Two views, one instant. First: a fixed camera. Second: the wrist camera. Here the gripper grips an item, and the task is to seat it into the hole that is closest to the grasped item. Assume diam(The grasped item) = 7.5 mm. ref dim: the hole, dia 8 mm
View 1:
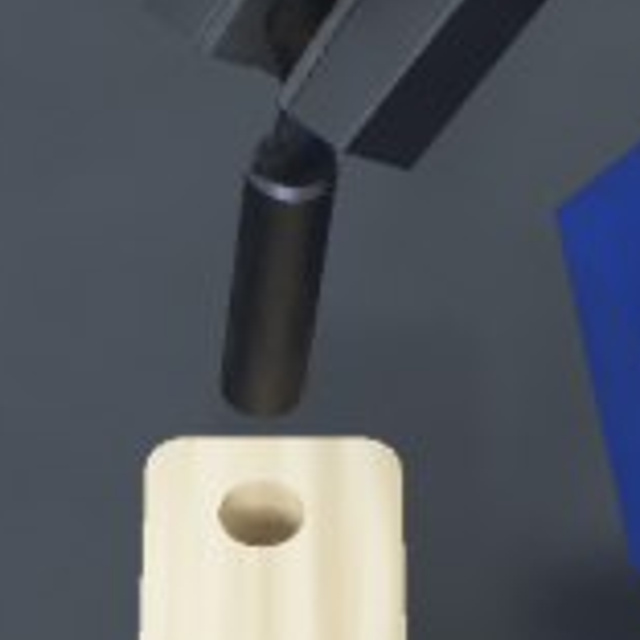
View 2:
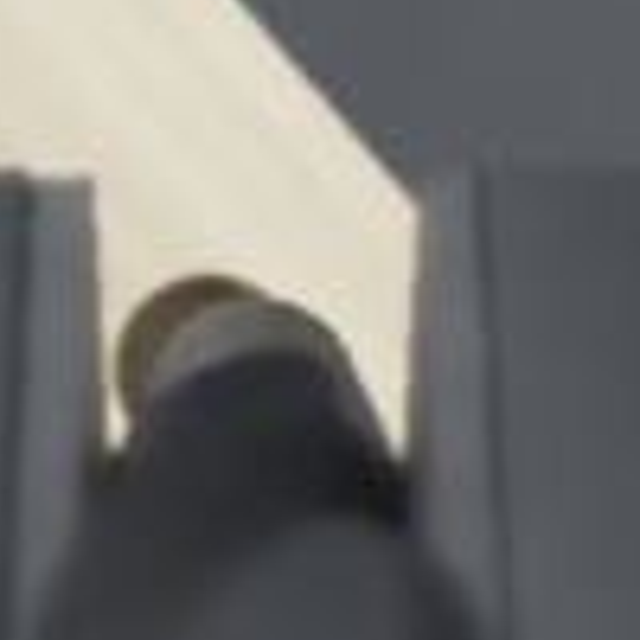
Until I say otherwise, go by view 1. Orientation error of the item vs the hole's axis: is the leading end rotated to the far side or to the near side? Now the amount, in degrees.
4 degrees to the far side

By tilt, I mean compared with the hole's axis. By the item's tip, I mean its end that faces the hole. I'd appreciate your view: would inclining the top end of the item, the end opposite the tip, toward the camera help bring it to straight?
No

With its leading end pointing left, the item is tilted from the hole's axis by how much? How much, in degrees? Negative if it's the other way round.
5

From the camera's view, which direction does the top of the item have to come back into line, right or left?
Left

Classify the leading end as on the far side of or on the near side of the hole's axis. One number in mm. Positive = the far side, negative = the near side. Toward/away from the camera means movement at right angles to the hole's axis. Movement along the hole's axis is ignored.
-0.1

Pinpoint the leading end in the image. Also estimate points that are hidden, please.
[261, 389]

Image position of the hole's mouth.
[261, 513]

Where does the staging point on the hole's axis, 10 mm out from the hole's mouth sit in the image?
[261, 442]

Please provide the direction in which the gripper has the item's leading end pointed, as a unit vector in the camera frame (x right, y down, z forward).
[-0.09, 0.61, 0.78]

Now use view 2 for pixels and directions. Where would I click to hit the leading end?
[256, 401]

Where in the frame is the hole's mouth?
[209, 370]

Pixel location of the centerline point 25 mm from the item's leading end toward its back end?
[256, 468]

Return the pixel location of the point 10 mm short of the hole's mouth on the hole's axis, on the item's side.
[236, 387]

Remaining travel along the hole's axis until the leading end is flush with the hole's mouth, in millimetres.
17.1 mm

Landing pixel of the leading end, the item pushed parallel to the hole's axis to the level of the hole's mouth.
[207, 370]

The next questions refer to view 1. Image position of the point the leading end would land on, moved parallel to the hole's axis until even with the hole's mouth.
[262, 513]

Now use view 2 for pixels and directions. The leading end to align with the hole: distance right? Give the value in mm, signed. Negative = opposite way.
0.1
